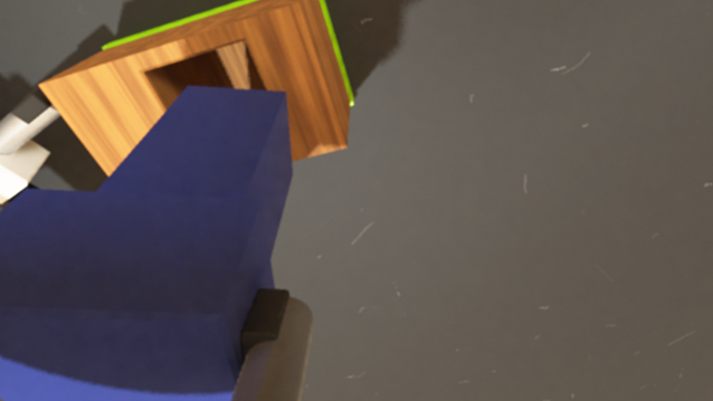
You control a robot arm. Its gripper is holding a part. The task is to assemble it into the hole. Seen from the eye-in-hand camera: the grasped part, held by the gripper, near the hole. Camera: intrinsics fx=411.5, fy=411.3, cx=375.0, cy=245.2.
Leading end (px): (244, 133)
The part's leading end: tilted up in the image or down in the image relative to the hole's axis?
Up
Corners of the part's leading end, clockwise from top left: (187, 85), (286, 91), (293, 174), (208, 169)
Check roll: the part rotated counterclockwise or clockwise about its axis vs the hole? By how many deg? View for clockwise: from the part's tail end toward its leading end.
Clockwise, 18°
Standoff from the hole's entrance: 3 mm
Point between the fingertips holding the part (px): (148, 314)
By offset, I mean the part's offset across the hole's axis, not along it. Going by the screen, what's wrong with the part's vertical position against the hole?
It's low
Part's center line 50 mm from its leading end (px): (205, 211)
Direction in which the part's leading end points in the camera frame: [-0.01, -0.67, 0.74]
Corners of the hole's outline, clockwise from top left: (142, 72), (244, 41), (288, 144), (199, 168)
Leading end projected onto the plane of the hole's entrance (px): (246, 130)
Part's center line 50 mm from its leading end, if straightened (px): (205, 204)
